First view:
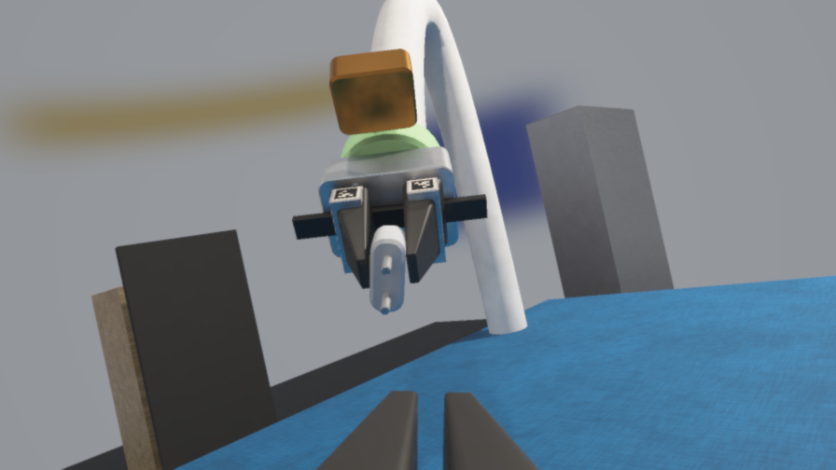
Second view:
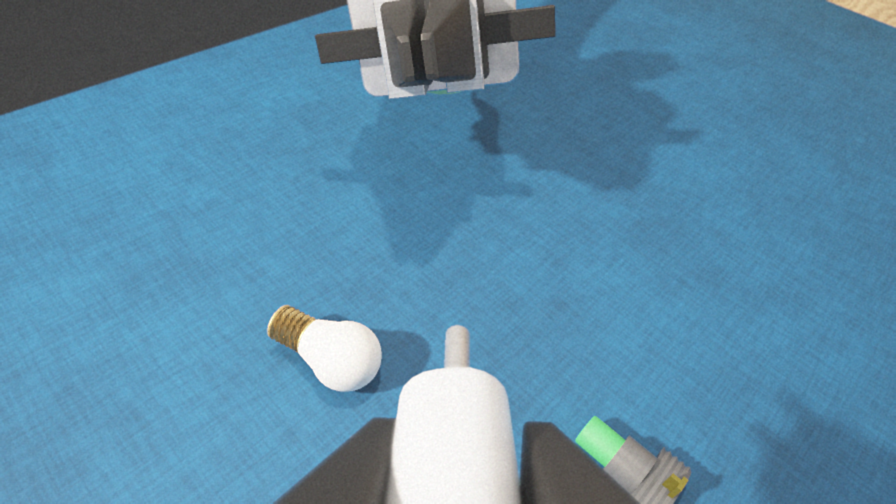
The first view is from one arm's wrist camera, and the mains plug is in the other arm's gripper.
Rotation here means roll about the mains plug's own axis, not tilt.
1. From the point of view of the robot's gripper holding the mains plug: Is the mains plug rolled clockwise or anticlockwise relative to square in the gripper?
anticlockwise

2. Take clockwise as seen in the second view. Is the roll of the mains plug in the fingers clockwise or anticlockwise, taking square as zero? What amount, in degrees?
anticlockwise, 9 degrees
